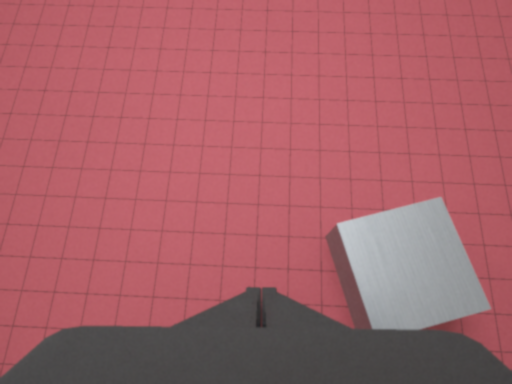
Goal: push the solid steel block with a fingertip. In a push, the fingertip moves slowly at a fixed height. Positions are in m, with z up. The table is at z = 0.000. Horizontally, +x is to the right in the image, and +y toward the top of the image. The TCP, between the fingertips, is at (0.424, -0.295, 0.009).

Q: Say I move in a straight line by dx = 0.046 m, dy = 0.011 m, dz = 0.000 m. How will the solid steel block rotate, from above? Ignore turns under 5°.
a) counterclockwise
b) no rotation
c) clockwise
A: b

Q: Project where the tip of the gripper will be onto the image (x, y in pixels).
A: (372, 275)

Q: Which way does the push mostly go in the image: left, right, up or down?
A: right

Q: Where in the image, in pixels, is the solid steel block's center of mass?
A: (397, 268)
